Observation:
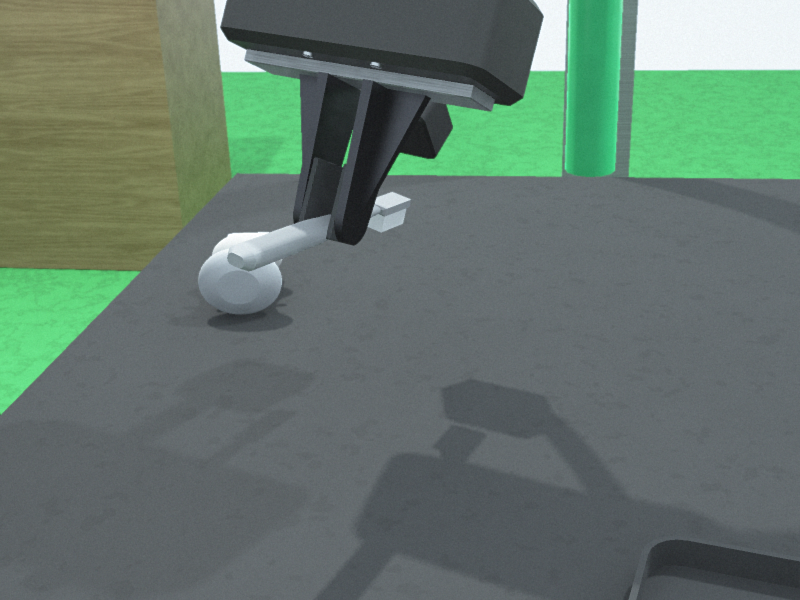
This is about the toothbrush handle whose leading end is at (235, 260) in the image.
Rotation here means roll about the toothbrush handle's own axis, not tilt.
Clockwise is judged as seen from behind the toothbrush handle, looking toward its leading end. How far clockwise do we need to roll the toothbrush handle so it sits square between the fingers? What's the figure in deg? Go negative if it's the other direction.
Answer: 9
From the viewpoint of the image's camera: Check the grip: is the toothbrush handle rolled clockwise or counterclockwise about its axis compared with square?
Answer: clockwise
